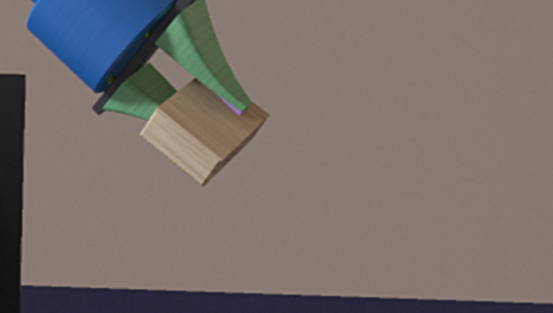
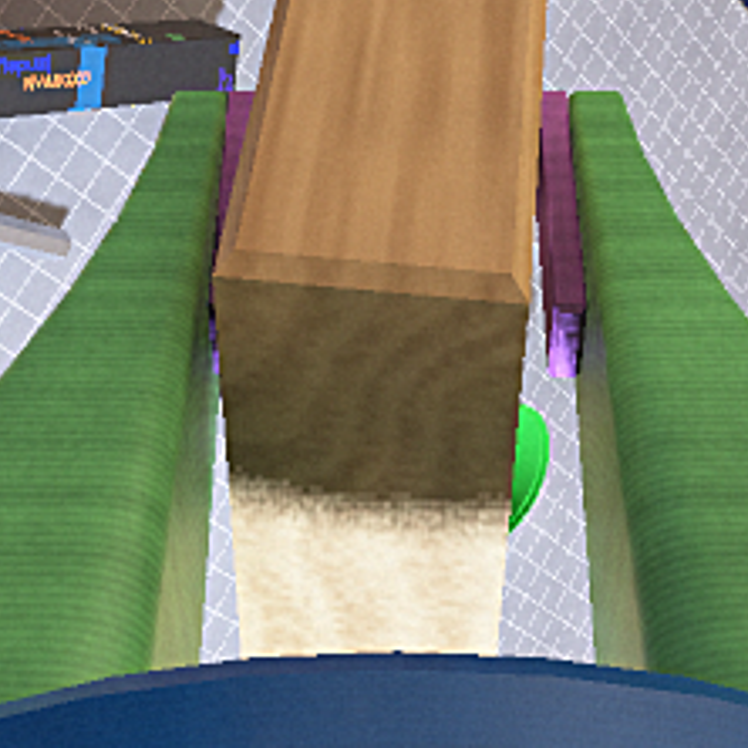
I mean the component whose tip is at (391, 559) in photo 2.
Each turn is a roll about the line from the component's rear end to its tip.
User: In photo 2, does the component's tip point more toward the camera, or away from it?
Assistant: Away
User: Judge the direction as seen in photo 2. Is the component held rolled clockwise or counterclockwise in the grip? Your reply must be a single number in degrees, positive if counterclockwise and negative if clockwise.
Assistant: -5.8
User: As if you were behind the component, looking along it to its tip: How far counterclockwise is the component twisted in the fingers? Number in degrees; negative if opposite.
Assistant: -5.8
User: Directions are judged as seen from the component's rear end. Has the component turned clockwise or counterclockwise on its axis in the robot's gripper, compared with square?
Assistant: Clockwise
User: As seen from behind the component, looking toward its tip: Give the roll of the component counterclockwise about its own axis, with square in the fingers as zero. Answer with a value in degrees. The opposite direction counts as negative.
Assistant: -5.8
